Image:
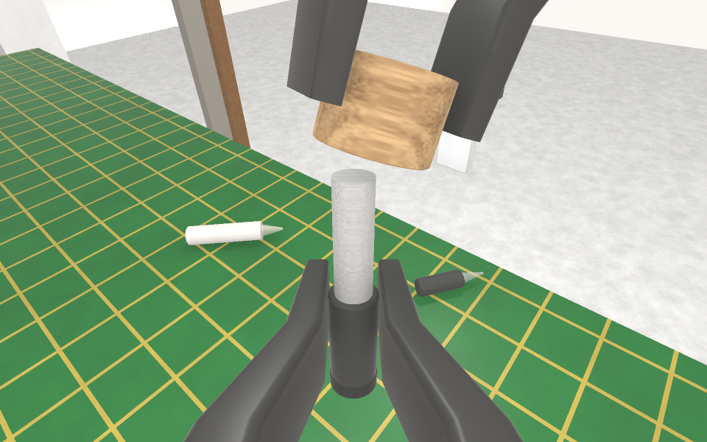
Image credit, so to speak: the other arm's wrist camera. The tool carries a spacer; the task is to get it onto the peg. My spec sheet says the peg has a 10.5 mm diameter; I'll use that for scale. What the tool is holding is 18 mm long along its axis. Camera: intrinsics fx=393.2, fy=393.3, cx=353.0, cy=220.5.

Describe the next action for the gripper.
Swing the spacer's back end 15.1 deg left and 8.0 deg towards the camera, pivoting on its leading end. Move the spacer 4.0 mm left. Then guide it straight on.
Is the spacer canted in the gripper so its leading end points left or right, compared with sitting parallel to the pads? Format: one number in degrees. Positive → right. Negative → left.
0.0
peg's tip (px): (353, 176)
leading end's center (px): (371, 150)
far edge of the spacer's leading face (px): (368, 141)
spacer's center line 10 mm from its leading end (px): (384, 106)
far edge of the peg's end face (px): (353, 168)
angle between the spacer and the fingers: 0.0 deg
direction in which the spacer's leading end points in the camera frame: [-0.26, 0.91, 0.32]
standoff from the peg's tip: 6.0 mm
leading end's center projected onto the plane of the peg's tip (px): (370, 175)
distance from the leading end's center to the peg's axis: 4.0 mm
